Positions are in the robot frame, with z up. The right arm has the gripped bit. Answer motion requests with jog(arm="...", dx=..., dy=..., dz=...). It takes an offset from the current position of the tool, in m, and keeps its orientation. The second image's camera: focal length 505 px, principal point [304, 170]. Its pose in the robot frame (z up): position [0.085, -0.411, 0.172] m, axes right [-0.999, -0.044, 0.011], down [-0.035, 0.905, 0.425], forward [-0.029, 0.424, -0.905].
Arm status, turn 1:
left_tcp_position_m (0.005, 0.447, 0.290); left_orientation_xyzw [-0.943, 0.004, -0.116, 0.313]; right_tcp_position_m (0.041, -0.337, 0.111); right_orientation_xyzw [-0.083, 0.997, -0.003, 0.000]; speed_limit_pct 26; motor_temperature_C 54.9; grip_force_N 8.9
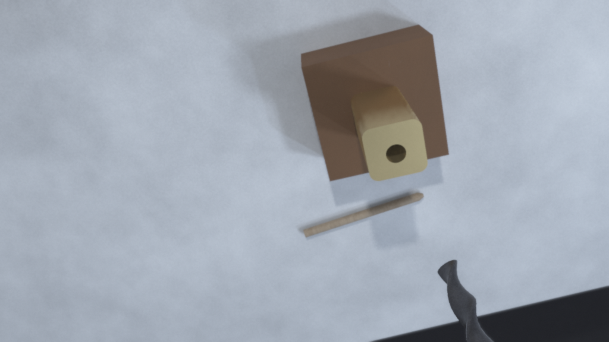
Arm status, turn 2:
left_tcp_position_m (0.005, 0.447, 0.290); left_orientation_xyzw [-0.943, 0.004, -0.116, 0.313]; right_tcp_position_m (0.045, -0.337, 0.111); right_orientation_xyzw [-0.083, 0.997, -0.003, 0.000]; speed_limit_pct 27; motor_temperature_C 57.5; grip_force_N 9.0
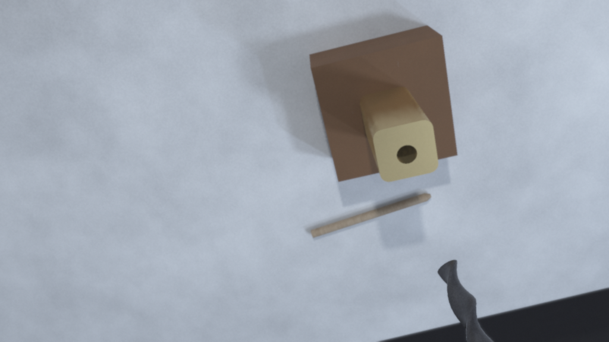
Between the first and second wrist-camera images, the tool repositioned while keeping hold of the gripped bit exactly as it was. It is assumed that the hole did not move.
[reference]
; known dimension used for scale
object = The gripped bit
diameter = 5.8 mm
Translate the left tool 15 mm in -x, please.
jog(arm="left", dx=-0.015, dy=0.000, dz=0.000)
